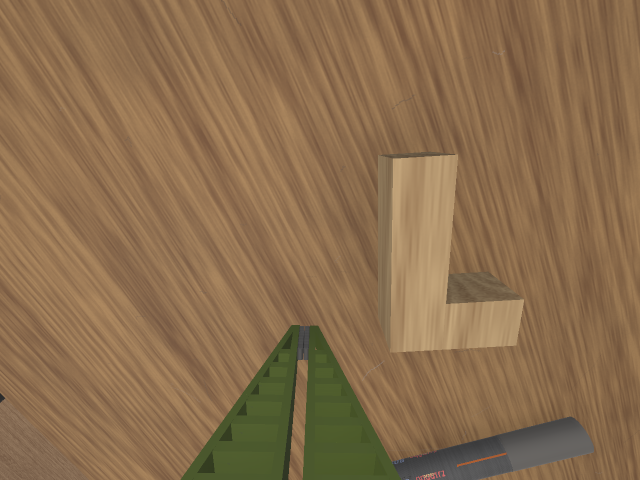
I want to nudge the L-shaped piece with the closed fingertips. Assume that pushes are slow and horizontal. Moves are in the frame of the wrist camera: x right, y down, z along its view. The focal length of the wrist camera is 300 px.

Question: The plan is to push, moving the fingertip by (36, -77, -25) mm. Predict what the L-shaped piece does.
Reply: It slides, and turns clockwise by about 10° (seen from above).

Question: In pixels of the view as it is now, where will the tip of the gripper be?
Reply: (407, 124)

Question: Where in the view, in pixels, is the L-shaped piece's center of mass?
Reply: (426, 268)

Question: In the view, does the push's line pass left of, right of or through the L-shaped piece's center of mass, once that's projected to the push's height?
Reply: Left of it

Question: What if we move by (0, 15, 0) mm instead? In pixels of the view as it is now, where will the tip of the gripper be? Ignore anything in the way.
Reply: (304, 366)

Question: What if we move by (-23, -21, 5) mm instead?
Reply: (252, 279)

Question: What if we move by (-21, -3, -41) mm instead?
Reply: (224, 363)

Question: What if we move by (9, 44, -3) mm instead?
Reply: (327, 439)

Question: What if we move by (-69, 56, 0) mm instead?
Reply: (140, 464)

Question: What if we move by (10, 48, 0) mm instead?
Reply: (328, 444)
